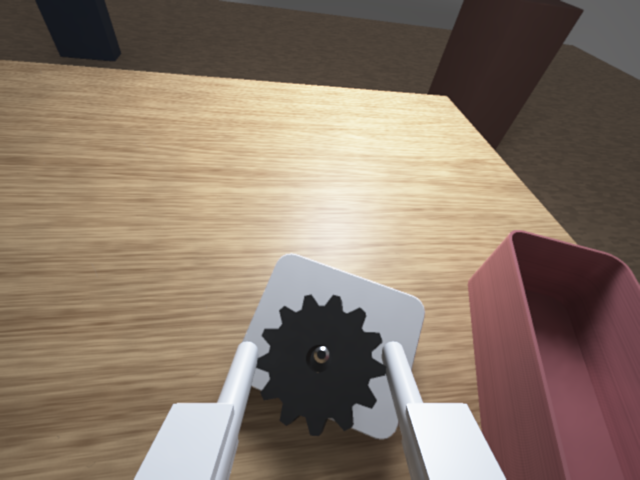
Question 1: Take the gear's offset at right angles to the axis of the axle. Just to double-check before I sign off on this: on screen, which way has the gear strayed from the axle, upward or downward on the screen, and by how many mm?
Downward, 2 mm
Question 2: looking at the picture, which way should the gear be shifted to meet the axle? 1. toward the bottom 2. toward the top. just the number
2
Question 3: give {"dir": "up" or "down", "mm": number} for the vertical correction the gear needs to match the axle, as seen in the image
{"dir": "up", "mm": 2}
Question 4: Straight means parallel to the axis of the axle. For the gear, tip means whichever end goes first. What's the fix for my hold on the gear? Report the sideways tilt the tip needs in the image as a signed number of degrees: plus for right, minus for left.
-9.7°
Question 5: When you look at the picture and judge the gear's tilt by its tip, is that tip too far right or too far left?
The tip is too far right.
